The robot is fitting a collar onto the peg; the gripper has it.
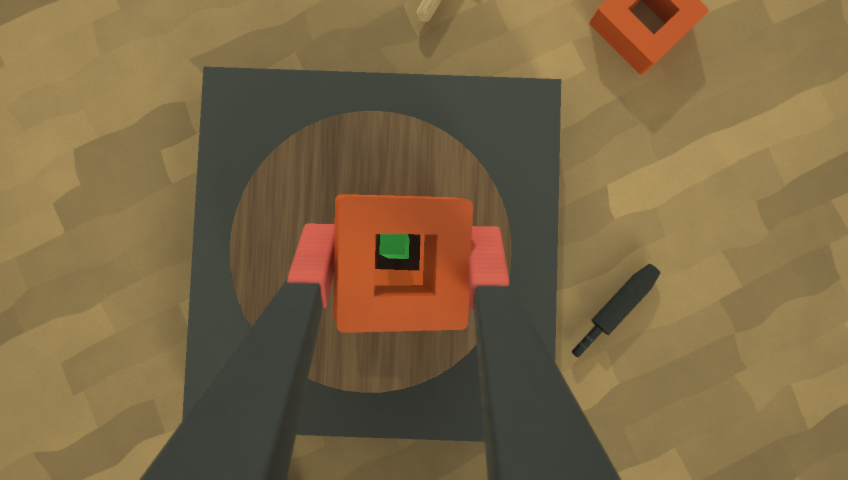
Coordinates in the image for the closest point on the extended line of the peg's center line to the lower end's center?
(390, 240)
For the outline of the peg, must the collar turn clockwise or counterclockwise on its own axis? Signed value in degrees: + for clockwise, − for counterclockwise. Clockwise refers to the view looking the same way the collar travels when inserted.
1
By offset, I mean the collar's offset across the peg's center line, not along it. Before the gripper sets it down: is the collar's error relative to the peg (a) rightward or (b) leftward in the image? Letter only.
a
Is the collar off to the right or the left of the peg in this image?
The right
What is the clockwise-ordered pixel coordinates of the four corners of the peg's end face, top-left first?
(380, 228), (405, 229), (404, 255), (379, 254)
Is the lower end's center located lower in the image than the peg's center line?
Yes
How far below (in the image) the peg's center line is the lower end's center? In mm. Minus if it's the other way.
4.1
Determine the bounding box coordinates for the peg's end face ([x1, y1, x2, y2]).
[379, 228, 405, 255]
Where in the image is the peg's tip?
(392, 241)
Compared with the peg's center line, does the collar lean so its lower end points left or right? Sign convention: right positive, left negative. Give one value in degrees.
-13
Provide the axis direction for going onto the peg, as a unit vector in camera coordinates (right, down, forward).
[0.00, 0.06, 1.00]
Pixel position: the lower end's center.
(395, 257)
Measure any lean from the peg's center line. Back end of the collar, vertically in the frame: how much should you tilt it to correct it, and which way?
10°, up
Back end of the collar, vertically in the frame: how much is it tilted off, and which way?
10°, down
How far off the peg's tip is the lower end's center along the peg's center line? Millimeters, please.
Unclear from nearly end-on: about 0 to 10 mm. A side view would help.
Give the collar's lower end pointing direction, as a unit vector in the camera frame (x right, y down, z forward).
[-0.22, -0.11, 0.97]
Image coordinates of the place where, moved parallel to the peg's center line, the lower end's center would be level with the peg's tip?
(397, 258)
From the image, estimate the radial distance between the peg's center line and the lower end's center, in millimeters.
4.2
